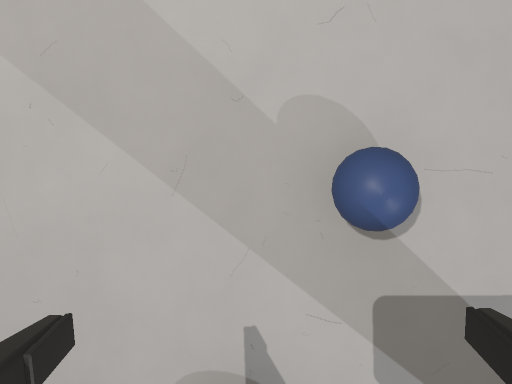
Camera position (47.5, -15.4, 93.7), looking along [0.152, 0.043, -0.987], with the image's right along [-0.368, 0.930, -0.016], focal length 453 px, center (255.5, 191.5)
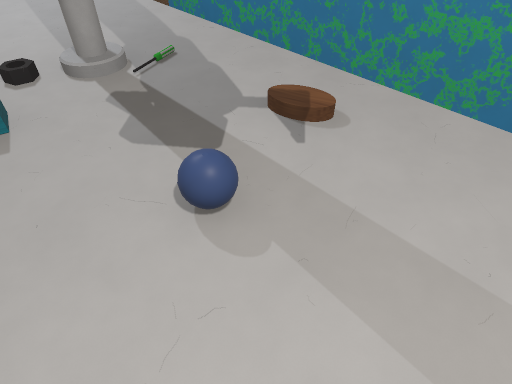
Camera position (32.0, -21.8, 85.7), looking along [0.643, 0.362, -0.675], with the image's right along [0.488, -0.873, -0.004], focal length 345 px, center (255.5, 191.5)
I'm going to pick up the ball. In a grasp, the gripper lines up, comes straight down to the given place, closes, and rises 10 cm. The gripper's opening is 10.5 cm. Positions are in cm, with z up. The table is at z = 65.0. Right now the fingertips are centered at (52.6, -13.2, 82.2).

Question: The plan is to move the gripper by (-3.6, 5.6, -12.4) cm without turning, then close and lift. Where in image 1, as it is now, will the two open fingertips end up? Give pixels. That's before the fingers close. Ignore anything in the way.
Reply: (288, 201) and (486, 197)

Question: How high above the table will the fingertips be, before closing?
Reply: 4.8 cm

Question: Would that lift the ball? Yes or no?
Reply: No
